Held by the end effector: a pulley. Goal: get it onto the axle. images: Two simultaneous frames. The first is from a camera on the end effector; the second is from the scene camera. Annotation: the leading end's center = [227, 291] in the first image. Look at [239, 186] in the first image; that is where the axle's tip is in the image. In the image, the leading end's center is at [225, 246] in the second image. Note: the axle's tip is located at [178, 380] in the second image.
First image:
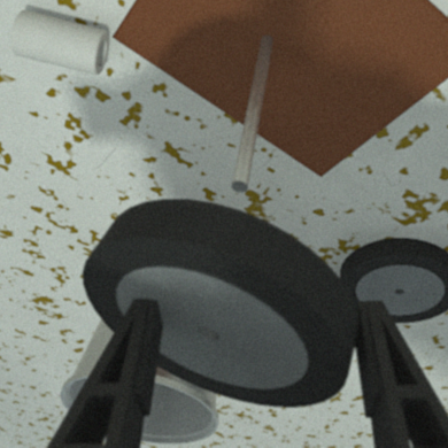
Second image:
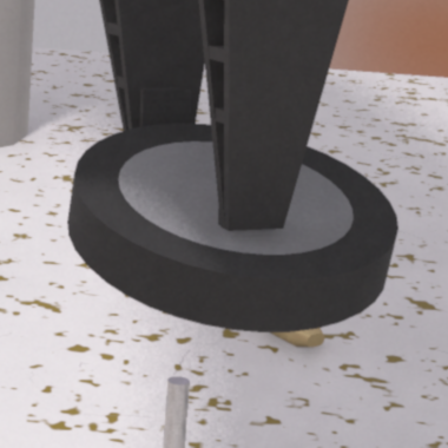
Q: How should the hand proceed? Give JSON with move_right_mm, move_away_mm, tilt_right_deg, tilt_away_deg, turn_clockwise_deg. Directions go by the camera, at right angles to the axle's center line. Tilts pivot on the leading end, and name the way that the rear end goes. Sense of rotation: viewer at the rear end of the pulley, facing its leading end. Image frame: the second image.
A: {"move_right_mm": -5.7, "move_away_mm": -2.8, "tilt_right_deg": -5, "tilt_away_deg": 11, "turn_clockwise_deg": 0}
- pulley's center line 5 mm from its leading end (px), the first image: [217, 313]
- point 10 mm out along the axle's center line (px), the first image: [232, 222]
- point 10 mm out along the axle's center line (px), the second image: [183, 320]
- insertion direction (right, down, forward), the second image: [-0.05, 0.97, 0.22]
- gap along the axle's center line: 22 mm
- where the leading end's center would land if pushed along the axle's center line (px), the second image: [215, 377]
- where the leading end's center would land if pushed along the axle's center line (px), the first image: [242, 207]

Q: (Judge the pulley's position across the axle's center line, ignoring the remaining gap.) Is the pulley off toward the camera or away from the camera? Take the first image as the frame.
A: away from the camera
